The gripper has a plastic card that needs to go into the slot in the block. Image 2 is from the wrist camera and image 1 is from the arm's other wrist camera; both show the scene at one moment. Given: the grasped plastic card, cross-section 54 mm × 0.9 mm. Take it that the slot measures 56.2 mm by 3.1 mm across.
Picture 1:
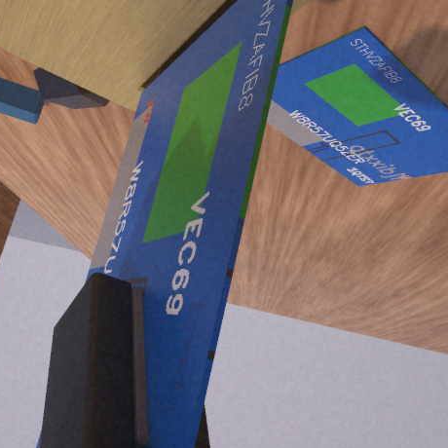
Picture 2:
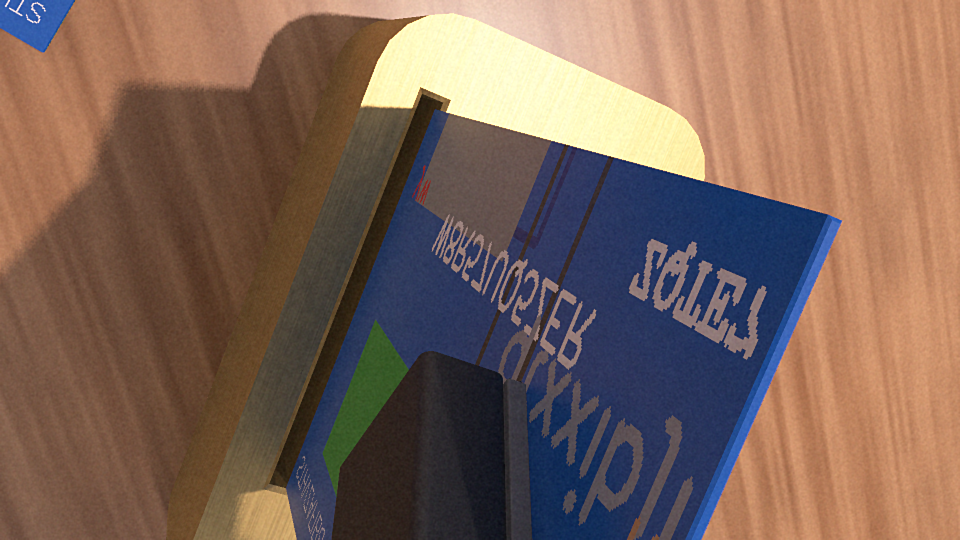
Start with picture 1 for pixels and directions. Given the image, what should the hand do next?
It's lined up and straight, so slide it straight in.
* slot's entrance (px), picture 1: [206, 33]
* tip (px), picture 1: [202, 36]
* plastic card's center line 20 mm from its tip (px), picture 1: [177, 128]
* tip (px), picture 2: [361, 303]
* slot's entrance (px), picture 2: [355, 297]
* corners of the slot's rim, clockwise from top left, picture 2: [423, 93], [444, 102], [291, 491], [269, 485]
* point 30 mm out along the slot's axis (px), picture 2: [399, 365]
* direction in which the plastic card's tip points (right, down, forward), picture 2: [-0.27, -0.21, 0.94]
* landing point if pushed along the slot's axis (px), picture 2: [360, 300]
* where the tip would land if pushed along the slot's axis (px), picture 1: [203, 30]
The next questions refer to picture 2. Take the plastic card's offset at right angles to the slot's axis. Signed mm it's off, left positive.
-0.6 mm
